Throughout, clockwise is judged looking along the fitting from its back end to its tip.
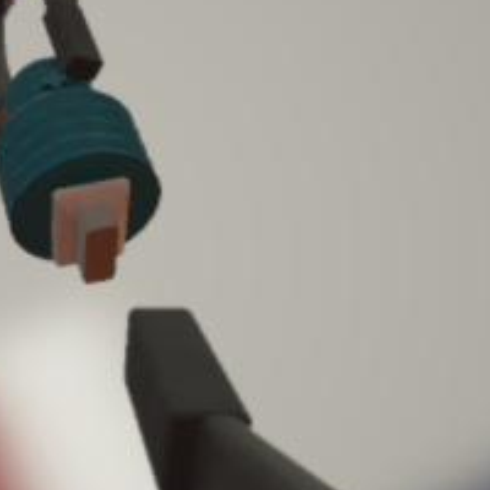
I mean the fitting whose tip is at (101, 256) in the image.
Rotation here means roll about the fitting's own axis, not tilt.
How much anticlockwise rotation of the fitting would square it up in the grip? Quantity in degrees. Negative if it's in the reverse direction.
27
